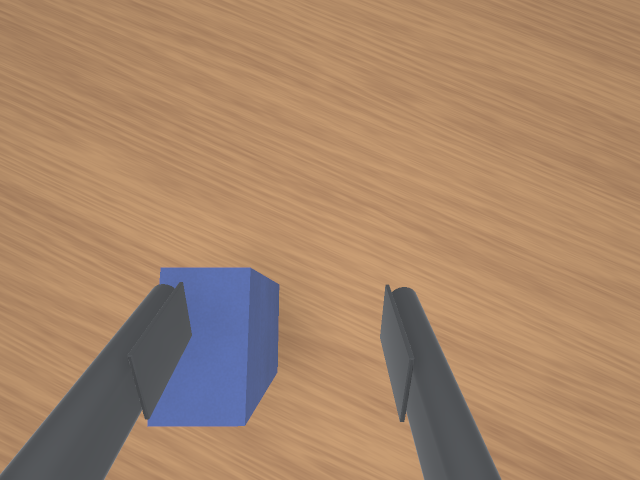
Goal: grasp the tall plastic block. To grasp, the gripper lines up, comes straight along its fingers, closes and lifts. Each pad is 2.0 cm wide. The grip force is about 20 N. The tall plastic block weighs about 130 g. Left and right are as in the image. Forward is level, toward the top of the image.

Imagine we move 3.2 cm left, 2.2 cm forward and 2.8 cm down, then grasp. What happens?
It's held firmly, and lifts cleanly.

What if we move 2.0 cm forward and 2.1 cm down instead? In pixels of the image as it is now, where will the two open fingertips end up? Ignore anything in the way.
(212, 255) and (370, 257)

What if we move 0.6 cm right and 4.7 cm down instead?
(240, 308) and (377, 310)

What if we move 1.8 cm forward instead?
(192, 253) and (380, 255)

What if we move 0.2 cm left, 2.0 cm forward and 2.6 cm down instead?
(211, 257) and (363, 259)

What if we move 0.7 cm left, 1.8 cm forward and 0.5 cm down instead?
(177, 256) and (358, 258)

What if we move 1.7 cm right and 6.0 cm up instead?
(158, 312) and (577, 317)
